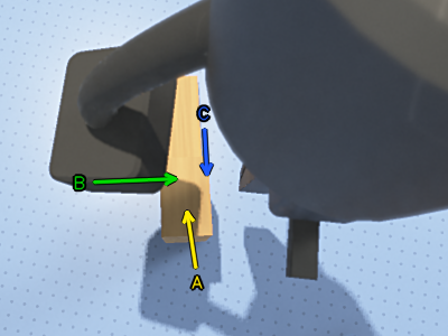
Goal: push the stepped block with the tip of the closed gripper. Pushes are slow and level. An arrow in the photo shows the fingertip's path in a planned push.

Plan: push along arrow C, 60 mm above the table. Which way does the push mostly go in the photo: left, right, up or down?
down

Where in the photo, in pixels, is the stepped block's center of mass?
[183, 188]

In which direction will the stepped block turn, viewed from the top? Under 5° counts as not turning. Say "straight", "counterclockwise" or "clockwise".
clockwise
